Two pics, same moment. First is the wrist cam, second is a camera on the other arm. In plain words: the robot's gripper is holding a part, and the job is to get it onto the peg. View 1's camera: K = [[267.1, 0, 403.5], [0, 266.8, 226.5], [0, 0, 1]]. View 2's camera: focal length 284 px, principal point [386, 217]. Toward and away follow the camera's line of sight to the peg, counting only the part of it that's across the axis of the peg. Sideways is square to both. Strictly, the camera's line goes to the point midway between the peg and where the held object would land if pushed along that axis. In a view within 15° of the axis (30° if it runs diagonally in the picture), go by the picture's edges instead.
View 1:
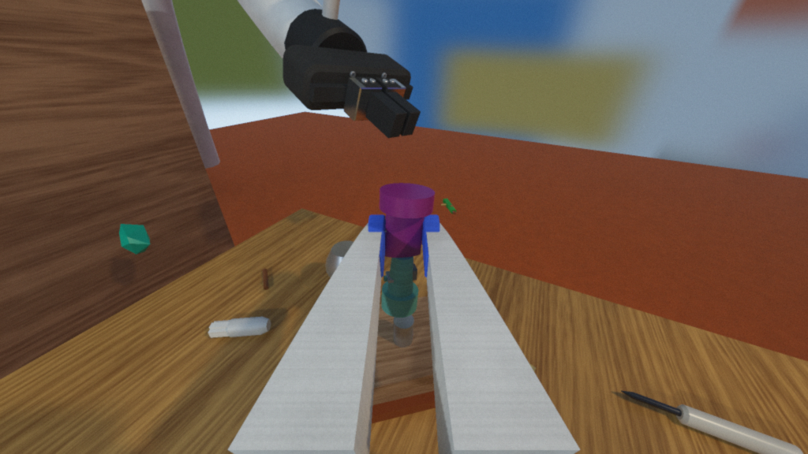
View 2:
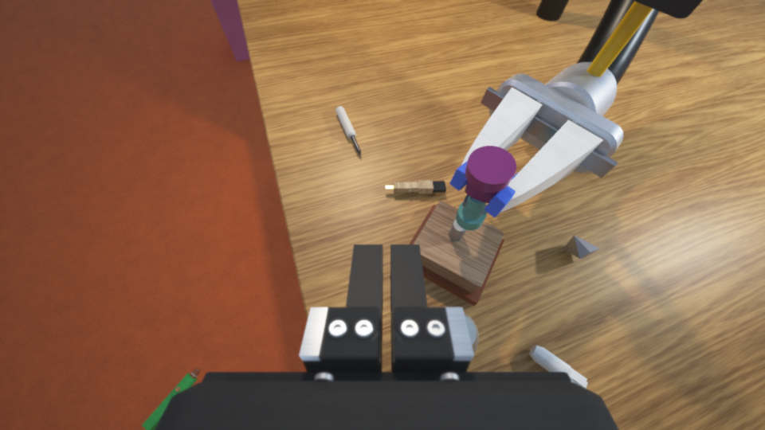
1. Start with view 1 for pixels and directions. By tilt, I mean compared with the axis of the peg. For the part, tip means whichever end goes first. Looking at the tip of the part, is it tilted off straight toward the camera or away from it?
Toward

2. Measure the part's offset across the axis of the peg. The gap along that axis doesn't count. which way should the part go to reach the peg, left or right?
right

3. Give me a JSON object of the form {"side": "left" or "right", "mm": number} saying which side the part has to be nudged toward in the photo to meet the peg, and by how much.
{"side": "right", "mm": 3.6}

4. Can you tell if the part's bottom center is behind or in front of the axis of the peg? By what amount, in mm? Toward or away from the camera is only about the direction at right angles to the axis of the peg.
0.8 mm in front

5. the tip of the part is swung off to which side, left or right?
left
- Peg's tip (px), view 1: [403, 319]
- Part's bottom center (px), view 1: [399, 305]
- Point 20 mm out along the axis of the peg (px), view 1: [404, 299]
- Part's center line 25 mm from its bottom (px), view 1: [401, 273]
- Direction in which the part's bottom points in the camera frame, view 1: [-0.06, 0.91, 0.41]
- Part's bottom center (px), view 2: [469, 218]
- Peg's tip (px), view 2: [461, 224]
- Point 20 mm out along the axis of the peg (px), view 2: [467, 213]
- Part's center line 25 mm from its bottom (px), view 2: [474, 204]
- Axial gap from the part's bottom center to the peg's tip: 15.5 mm
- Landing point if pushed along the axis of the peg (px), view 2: [464, 226]
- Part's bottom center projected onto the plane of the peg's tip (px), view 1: [398, 320]

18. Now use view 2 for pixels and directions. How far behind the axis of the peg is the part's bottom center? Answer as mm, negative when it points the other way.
-0.1
